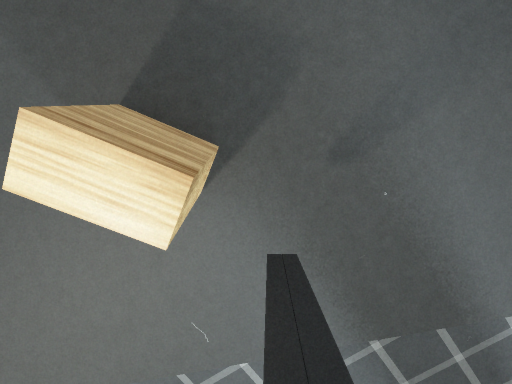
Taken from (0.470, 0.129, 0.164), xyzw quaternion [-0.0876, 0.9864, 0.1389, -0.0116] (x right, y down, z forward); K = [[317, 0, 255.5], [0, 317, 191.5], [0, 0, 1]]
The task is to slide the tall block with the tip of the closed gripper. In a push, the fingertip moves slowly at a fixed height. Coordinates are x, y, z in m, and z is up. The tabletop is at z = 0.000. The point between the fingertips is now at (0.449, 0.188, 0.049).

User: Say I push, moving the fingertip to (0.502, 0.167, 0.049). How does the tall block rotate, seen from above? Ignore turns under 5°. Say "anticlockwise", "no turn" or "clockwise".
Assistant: no turn

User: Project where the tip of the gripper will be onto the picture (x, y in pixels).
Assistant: (156, 188)

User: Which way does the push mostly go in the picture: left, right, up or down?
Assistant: left

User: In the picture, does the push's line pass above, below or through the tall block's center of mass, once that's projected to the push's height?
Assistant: Through it

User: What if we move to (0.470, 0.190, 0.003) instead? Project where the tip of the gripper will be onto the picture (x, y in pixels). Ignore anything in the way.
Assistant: (236, 216)

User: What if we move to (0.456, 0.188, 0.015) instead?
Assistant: (264, 225)
